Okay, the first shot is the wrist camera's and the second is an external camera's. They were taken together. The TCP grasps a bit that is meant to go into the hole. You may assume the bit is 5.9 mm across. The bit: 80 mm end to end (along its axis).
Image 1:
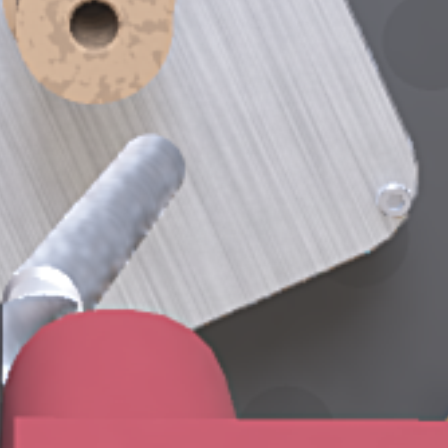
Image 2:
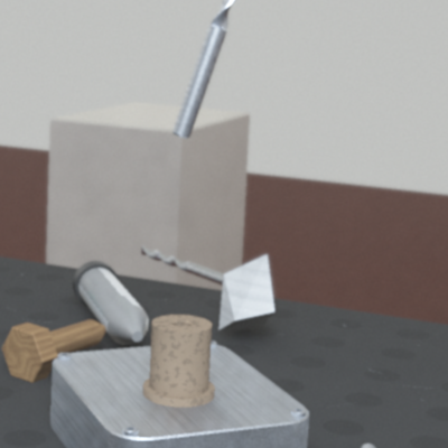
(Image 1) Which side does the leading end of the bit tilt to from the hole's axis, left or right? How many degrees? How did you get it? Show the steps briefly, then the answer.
Leading end at [154, 165]
30 mm back along its center line: [63, 280]
If it were straight, that would be at [183, 284]
The difference has a component of 118.7 px left
At about 13.9 px/mm, that's 118.7 / 13.9 = 8.5 mm
Its back end leans asin(8.5 / 30) = 16° that way, so its leading end points right
=> Right, 16 deg
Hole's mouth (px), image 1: [94, 25]
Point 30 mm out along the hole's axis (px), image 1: [104, 84]
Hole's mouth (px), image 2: [181, 323]
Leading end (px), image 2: [180, 135]
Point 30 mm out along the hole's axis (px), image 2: [186, 232]
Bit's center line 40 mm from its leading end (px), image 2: [223, 14]
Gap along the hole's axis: 60.9 mm
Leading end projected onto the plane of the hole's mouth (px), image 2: [172, 323]
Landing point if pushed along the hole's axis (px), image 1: [120, 24]
